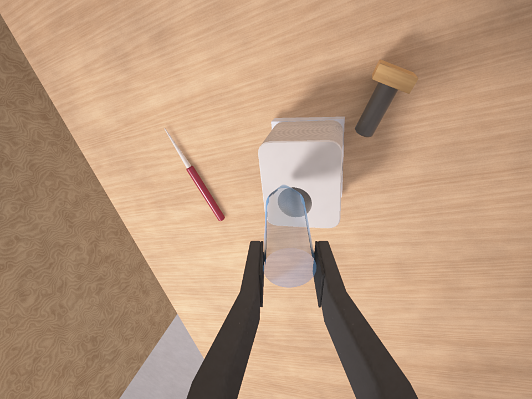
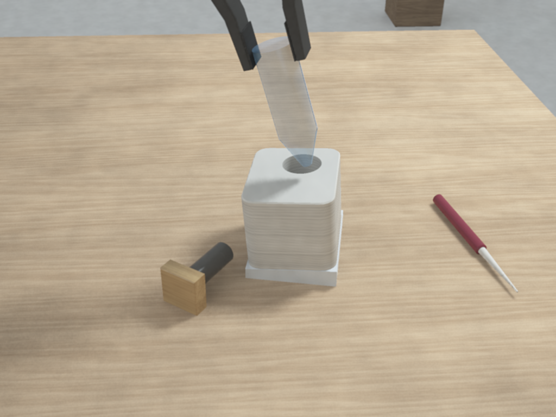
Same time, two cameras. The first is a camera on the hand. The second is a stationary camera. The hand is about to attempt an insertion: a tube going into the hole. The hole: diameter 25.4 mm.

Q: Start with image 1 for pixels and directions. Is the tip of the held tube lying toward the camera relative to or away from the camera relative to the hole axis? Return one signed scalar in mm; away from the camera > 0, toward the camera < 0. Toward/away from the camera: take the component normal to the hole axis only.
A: -13.7
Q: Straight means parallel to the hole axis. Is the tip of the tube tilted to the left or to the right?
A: The tip is tilted to the left.
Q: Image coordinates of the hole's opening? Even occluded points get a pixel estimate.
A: (294, 202)
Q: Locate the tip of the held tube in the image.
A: (283, 188)
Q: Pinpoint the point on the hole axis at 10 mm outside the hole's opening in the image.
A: (292, 209)
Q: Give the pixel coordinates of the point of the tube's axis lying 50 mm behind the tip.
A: (287, 232)
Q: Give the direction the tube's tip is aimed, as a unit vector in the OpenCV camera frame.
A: [0.02, -0.51, 0.86]
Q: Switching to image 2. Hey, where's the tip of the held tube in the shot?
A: (306, 164)
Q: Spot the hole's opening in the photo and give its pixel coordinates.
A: (301, 163)
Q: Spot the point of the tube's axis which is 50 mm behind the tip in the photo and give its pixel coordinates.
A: (285, 89)
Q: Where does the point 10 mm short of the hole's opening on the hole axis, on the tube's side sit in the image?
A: (301, 149)
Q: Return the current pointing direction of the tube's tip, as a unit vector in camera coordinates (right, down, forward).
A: [0.27, 0.84, 0.48]
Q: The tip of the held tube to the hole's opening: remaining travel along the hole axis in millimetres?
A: 8.9 mm
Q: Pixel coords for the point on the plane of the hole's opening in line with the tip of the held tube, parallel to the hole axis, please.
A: (307, 176)
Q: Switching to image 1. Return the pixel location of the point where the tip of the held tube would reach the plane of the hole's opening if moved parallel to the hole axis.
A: (286, 182)
